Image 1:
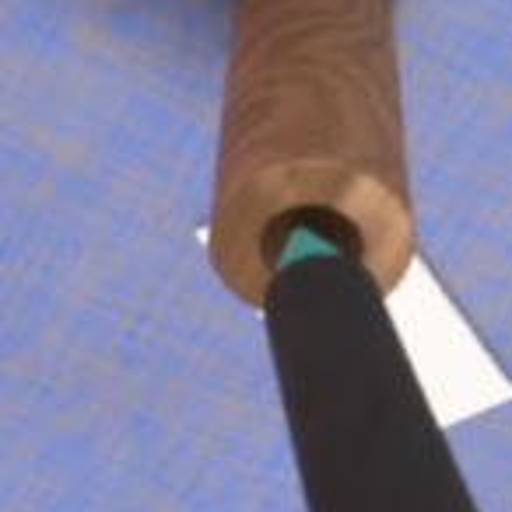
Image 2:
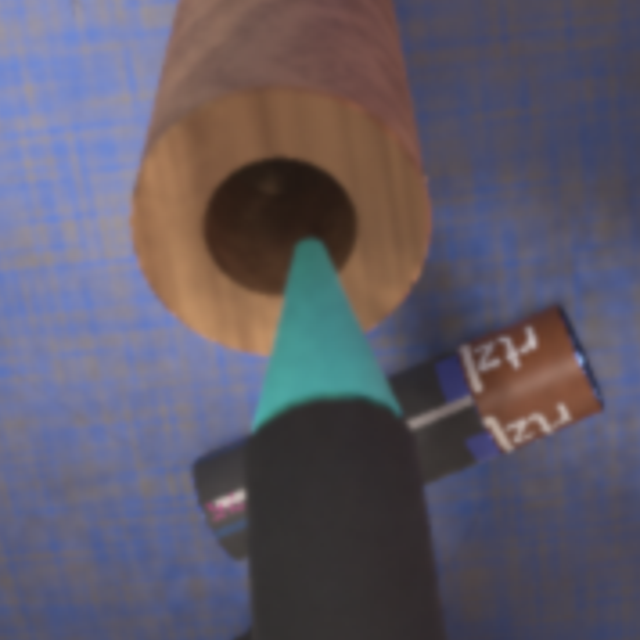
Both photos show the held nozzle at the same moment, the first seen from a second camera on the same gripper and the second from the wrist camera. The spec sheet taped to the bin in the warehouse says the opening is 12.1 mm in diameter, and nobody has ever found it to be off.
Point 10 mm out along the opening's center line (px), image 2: (279, 288)
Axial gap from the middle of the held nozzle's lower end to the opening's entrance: 1 mm

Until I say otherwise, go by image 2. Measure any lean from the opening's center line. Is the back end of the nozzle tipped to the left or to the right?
right
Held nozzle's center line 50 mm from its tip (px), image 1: (366, 440)
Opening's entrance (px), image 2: (280, 228)
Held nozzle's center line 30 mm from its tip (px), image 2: (342, 569)

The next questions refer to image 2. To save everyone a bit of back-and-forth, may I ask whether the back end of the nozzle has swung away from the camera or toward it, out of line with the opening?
Away

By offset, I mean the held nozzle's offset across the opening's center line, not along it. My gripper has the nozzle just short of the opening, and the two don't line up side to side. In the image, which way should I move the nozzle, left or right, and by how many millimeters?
Left, 2 mm

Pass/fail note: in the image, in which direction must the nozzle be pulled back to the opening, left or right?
Left
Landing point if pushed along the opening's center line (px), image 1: (300, 230)
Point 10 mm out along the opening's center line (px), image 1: (311, 300)
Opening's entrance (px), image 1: (311, 247)
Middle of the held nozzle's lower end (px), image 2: (309, 250)
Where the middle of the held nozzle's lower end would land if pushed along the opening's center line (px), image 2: (309, 242)
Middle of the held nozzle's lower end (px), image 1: (300, 237)

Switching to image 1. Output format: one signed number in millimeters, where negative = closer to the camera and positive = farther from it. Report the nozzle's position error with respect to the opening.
-2

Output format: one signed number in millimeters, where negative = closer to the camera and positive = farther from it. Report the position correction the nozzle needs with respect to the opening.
2
